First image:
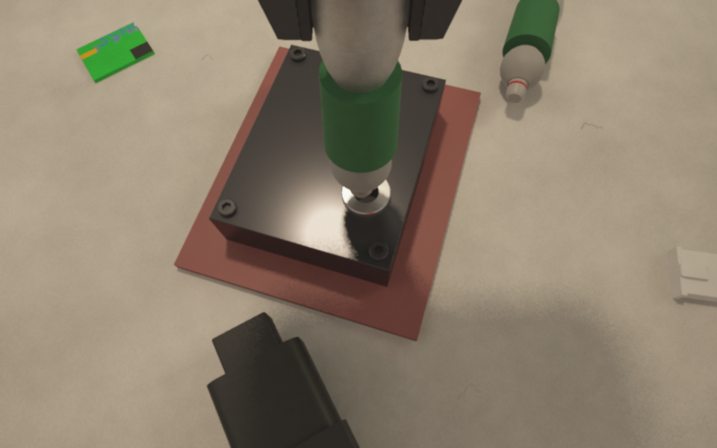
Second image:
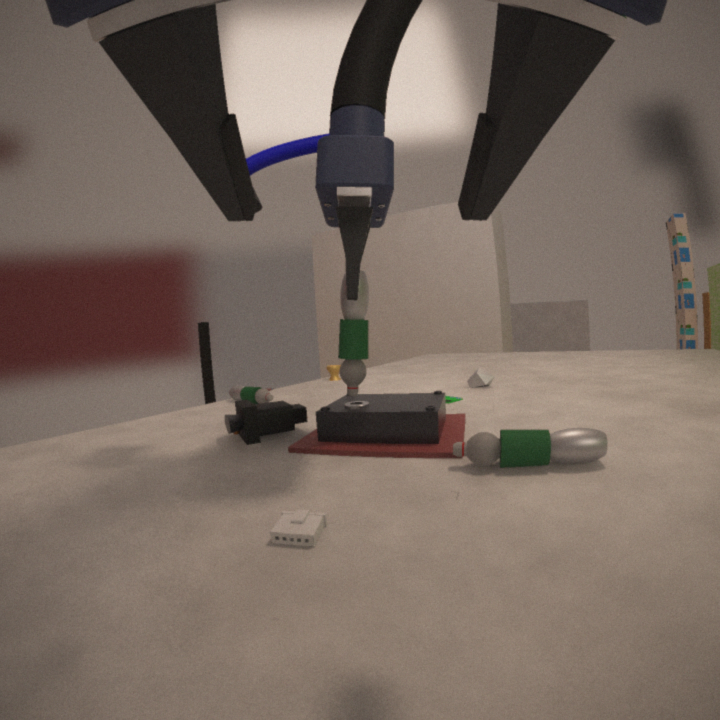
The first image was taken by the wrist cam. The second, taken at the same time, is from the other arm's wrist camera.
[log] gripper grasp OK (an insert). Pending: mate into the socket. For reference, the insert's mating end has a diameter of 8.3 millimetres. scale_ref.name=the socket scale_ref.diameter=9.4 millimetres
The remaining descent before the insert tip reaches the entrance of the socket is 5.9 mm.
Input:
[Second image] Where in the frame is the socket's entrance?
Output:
x=356, y=403
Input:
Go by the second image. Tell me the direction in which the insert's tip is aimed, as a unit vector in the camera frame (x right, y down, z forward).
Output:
[-0.02, 0.99, 0.10]
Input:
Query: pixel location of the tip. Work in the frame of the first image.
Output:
x=360, y=190
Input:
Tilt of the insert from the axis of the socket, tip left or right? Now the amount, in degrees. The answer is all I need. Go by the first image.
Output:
1.4 degrees left
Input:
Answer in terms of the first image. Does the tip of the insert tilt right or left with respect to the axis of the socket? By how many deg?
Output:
1.4 degrees left
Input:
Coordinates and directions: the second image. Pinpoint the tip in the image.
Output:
x=352, y=395
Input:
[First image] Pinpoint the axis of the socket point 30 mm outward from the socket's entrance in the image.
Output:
x=364, y=146
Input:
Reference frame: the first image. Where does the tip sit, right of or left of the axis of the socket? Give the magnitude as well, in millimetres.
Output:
1.9 mm left
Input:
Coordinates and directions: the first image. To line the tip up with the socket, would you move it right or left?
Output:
right
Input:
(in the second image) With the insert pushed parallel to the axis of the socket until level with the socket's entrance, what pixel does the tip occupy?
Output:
x=353, y=403
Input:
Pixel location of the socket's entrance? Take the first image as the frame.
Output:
x=366, y=191
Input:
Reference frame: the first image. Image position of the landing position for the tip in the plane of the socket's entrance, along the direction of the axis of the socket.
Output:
x=361, y=197
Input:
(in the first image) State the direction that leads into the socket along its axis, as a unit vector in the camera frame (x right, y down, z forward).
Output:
[0.02, 0.38, 0.93]
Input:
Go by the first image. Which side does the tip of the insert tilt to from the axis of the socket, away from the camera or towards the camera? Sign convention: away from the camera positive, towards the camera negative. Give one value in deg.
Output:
-5.1
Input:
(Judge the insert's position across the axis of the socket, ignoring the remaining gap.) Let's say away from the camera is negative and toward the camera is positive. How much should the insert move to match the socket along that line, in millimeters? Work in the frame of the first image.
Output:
-2.5 mm
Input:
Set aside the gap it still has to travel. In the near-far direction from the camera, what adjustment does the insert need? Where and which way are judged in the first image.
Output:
Move it farther from the camera.
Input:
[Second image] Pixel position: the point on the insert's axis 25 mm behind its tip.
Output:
x=353, y=360
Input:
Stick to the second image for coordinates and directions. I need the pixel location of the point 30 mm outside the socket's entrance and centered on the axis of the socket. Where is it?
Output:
x=353, y=361
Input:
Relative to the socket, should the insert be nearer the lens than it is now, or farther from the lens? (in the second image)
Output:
Nearer
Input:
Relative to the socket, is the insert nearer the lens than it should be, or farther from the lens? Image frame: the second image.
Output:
Farther
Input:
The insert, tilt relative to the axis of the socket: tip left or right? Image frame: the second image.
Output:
left
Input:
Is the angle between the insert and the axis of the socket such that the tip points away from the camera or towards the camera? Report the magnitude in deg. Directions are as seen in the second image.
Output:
1.3 degrees away
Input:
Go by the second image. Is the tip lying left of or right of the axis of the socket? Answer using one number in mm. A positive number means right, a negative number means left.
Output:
-2.5
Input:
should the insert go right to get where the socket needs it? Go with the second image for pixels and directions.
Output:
yes
